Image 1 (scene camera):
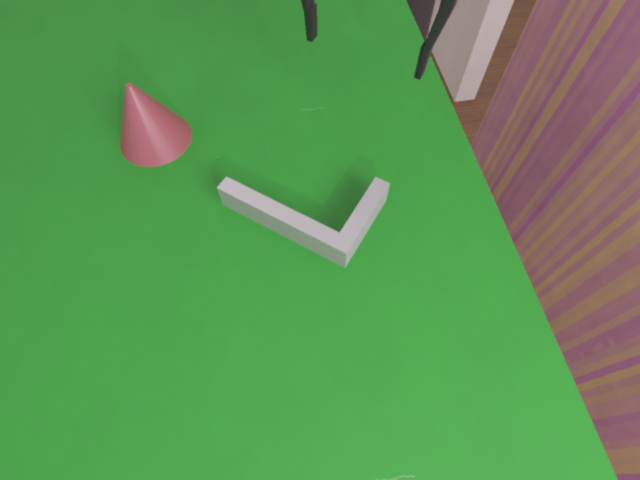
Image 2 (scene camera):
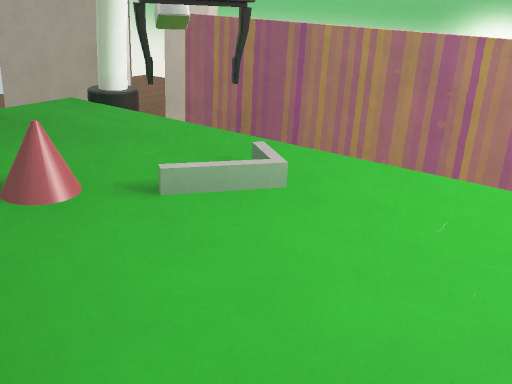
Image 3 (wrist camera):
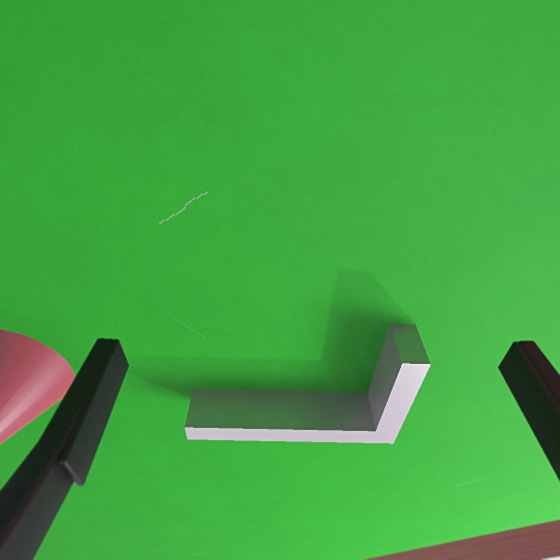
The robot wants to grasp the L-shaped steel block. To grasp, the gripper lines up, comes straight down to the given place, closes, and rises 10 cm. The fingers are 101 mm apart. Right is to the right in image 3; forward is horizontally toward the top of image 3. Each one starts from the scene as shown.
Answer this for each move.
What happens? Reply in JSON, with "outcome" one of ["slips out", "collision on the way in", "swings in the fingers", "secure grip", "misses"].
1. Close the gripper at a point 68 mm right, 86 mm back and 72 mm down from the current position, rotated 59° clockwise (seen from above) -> {"outcome": "slips out"}
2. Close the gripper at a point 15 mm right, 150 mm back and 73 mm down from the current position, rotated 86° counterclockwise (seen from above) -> {"outcome": "secure grip"}
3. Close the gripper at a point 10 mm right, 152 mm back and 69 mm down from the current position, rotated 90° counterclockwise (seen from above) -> {"outcome": "secure grip"}
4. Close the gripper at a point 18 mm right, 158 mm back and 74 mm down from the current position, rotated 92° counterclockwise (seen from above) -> {"outcome": "secure grip"}
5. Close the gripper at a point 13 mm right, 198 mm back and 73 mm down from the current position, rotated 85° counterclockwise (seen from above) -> {"outcome": "collision on the way in"}
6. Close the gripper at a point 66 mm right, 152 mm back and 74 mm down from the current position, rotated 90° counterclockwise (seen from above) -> {"outcome": "collision on the way in"}
